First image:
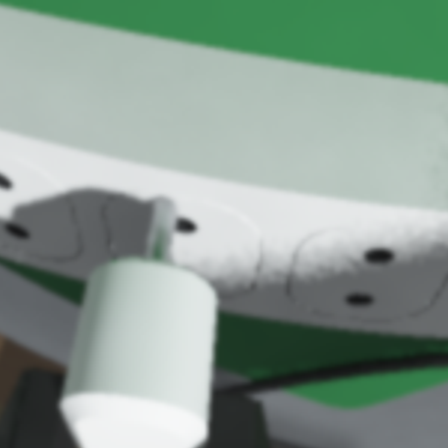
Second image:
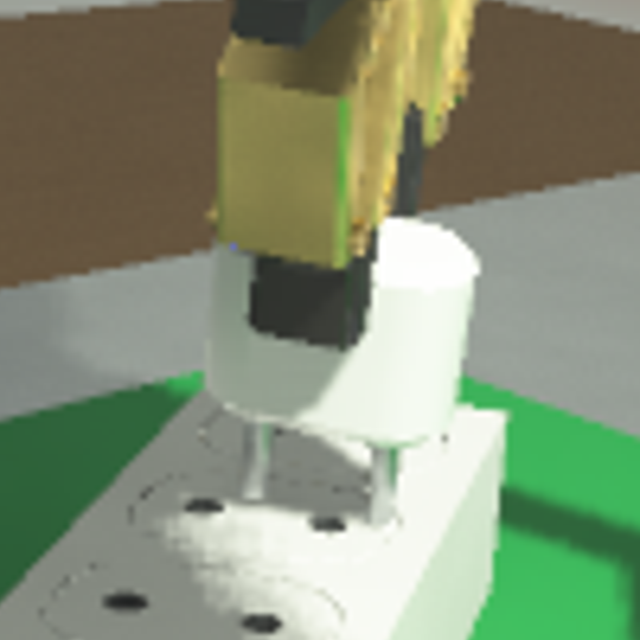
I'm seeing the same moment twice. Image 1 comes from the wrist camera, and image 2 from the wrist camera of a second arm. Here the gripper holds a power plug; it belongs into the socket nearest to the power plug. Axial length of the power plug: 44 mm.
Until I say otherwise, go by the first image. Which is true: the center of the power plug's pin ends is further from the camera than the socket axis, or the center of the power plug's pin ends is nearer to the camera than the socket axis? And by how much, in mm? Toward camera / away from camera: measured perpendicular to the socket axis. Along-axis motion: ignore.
nearer, 6.3 mm
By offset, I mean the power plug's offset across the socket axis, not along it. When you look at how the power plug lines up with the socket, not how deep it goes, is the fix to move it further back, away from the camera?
Yes
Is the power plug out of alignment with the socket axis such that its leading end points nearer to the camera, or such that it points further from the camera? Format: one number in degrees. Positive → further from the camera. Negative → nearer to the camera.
+5
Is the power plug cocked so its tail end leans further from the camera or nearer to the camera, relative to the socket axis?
nearer
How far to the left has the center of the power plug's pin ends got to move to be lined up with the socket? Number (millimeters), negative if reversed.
-3.6
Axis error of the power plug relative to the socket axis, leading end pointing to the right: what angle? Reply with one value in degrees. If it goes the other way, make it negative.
-5
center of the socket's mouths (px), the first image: (181, 250)
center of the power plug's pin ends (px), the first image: (166, 234)
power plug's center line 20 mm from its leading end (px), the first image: (152, 324)
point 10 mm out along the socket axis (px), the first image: (170, 292)
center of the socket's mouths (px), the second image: (265, 515)
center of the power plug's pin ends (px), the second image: (314, 508)
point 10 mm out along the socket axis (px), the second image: (268, 451)
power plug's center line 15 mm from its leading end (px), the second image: (325, 418)
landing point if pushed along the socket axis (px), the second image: (313, 515)
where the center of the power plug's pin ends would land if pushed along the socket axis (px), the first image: (167, 229)
